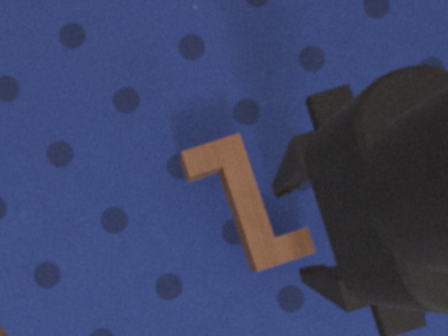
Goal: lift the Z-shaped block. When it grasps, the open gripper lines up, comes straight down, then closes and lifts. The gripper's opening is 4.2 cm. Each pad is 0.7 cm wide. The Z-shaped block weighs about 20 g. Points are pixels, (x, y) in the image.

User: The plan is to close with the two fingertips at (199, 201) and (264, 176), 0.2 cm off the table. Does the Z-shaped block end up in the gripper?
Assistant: Yes
